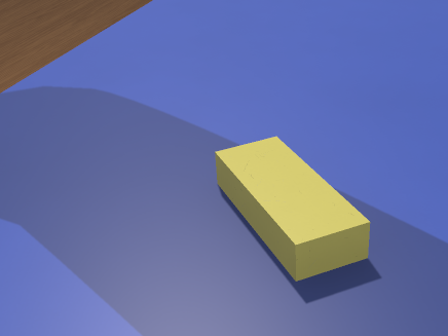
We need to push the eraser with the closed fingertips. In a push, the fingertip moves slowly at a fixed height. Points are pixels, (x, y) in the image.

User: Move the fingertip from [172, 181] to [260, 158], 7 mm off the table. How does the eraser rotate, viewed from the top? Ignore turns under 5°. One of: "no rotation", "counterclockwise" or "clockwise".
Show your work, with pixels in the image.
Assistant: In the image, it goes mostly right.
The center of mass is at [285, 200].
The push's line passes above the center of mass.
Pushing right, above the center of mass, turns it clockwise.
Answer: clockwise
